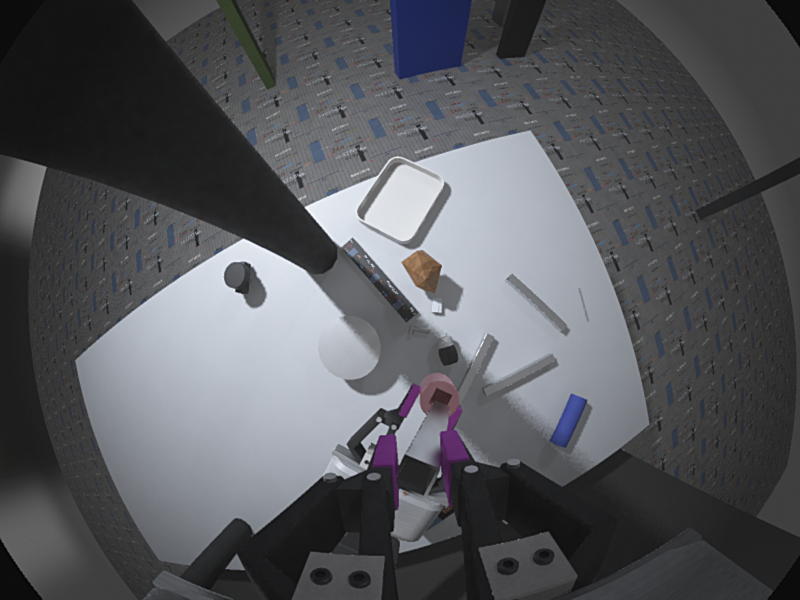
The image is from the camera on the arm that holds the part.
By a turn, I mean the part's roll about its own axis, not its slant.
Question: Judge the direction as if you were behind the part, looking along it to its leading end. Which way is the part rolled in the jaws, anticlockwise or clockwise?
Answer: Clockwise
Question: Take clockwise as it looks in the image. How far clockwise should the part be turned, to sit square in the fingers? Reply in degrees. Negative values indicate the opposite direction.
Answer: -26.1
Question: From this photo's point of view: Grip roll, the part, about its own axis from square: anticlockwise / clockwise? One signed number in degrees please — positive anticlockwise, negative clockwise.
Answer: -26.1
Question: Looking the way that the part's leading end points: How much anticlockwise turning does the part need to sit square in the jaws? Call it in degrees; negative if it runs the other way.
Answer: 26.1
